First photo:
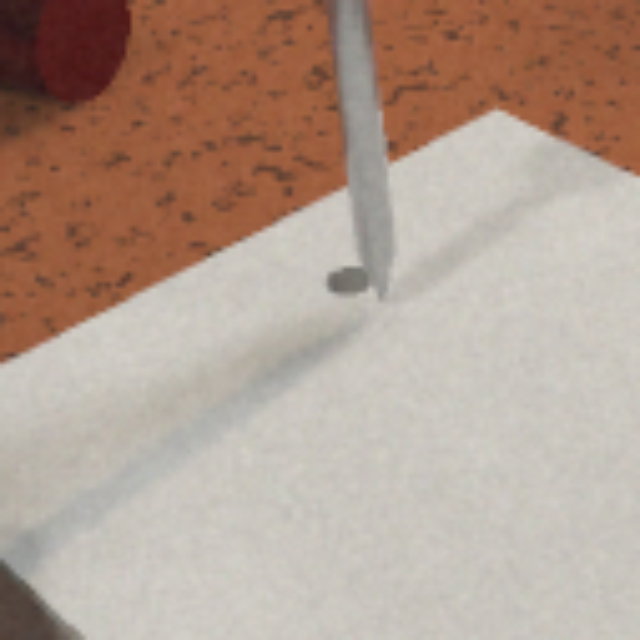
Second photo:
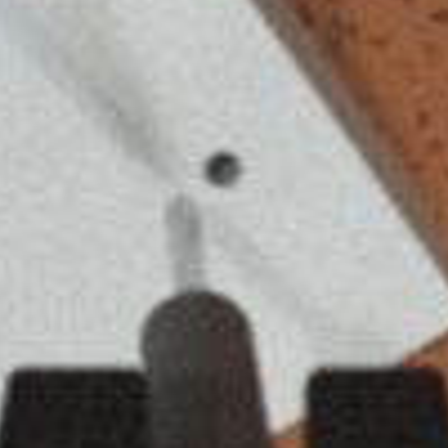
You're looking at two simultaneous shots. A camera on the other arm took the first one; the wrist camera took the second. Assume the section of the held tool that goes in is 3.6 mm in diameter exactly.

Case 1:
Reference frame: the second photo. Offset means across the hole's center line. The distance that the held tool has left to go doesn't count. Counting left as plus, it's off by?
4.8 mm
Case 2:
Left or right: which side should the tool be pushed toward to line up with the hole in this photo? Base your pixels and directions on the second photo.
right
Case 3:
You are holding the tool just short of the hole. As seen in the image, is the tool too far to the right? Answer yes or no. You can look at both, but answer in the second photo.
No
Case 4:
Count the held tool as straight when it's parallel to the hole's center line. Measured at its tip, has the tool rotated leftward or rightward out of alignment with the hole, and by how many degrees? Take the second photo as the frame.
Leftward, 1.9°
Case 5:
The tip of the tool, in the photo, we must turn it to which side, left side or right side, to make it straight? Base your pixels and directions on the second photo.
right
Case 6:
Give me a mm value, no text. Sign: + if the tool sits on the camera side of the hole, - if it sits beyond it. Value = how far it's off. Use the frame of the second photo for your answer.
-2.3
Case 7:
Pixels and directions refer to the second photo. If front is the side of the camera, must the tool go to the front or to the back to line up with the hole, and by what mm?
To the front, 2.3 mm.
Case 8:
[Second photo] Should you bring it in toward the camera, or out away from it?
In toward the camera
